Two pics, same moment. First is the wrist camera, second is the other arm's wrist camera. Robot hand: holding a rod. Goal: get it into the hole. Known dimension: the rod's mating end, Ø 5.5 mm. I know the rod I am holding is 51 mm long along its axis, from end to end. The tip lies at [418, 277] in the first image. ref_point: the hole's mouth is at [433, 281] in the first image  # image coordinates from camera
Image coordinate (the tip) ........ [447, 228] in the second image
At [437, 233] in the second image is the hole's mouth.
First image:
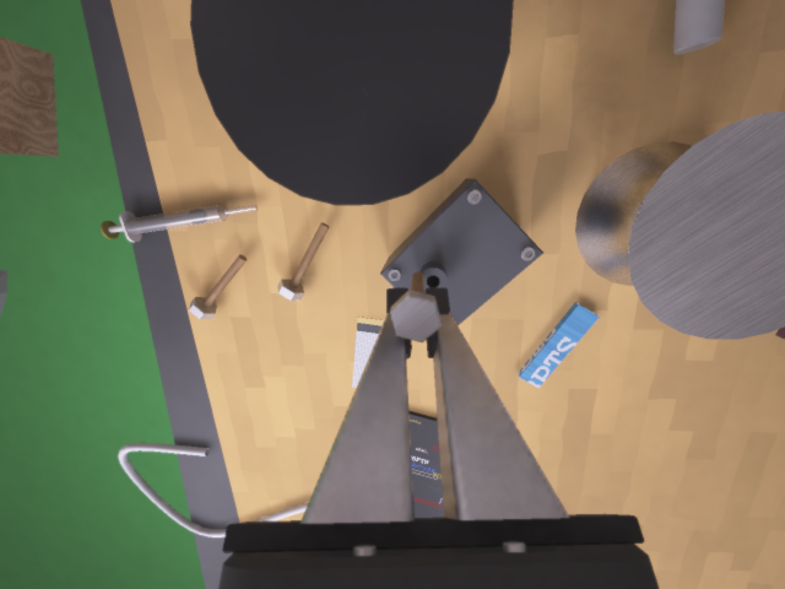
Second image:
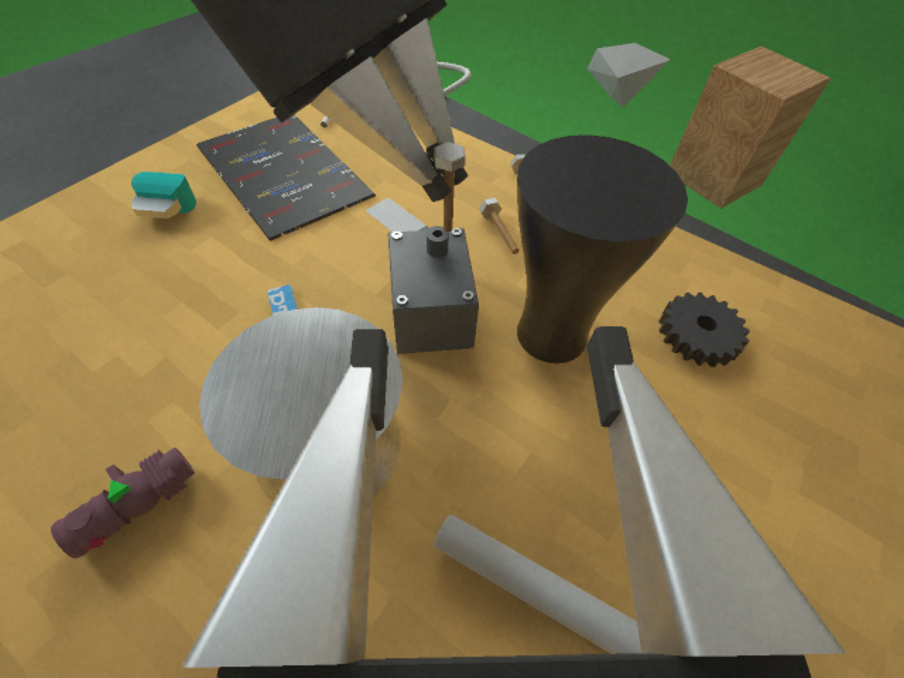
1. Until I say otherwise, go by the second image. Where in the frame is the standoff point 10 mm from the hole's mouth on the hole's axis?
[437, 220]

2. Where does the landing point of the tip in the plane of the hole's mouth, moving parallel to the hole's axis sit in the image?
[447, 229]

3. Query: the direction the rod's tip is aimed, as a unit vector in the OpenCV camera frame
[-0.02, 0.58, 0.82]

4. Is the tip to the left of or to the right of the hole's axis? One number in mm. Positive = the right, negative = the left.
5.9

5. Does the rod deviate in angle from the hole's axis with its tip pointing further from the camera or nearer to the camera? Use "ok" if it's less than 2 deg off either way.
ok

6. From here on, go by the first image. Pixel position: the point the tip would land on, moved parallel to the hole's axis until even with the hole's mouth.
[418, 277]

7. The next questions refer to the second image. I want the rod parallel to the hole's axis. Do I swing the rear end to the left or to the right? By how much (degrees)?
0 deg

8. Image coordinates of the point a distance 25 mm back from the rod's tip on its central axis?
[448, 193]

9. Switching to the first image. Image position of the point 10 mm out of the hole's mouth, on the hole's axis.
[433, 288]

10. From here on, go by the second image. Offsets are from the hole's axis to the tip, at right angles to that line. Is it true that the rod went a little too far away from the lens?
Yes

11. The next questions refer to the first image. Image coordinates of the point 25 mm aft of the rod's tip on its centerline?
[417, 294]
